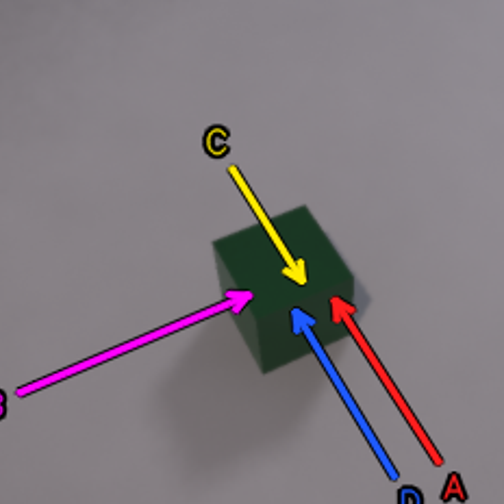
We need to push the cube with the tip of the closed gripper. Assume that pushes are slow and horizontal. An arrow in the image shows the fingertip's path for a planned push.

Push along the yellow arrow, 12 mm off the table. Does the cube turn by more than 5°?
Yes.
